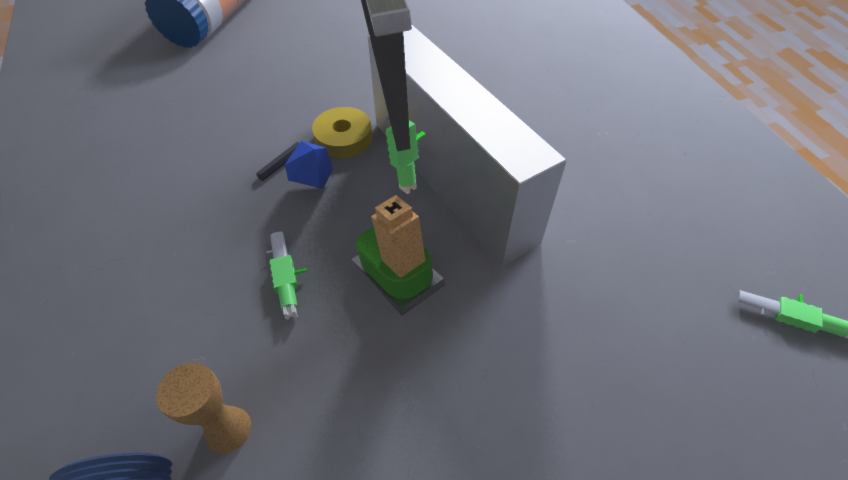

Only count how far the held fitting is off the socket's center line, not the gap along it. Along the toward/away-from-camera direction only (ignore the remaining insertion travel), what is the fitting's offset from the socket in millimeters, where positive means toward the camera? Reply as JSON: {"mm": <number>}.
{"mm": -10.3}
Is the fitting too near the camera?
No
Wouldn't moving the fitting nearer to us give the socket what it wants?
Yes
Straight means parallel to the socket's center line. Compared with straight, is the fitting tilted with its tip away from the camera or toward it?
It's tilted with its tip away from the camera.
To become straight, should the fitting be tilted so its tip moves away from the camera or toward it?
It should be tilted so its tip moves toward the camera.
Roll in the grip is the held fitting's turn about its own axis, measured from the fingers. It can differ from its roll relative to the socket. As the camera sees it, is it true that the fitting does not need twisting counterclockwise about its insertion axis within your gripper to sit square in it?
Yes
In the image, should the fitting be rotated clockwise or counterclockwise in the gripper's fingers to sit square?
clockwise
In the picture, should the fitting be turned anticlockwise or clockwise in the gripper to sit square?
clockwise
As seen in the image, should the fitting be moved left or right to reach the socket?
Left
